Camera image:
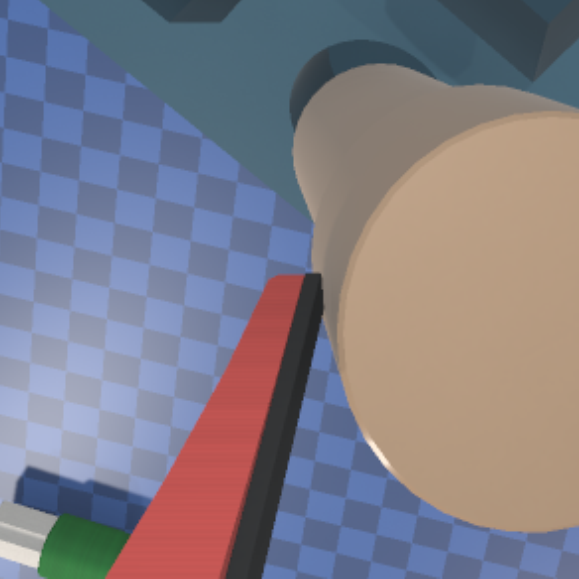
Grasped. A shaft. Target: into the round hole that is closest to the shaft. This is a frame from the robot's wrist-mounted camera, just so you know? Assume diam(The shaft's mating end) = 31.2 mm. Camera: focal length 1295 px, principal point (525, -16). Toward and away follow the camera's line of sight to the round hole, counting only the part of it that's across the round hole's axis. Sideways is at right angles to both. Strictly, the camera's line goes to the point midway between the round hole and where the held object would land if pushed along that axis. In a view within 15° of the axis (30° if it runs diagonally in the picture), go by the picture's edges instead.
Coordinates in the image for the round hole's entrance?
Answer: (369, 115)

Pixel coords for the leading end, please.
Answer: (378, 148)

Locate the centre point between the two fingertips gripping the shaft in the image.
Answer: (525, 289)

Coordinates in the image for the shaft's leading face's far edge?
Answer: (350, 218)

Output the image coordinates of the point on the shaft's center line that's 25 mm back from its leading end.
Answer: (396, 166)

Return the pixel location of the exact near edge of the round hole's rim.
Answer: (401, 49)

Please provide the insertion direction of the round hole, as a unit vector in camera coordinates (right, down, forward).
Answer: [0.12, -0.36, 0.93]

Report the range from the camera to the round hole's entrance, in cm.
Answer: 25.0 cm

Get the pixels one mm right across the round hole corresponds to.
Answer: 5.2

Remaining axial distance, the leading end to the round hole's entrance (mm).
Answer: 11.3 mm

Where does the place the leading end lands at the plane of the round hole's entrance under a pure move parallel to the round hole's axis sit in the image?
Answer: (391, 120)

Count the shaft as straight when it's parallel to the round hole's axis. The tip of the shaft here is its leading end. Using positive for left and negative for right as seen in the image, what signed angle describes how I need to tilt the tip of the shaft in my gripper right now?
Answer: -8.5°

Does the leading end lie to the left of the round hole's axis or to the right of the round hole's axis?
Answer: right

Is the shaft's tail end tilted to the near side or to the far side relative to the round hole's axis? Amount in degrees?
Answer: near side, 28.1°

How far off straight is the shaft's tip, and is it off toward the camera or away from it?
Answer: 28.1°, away from the camera
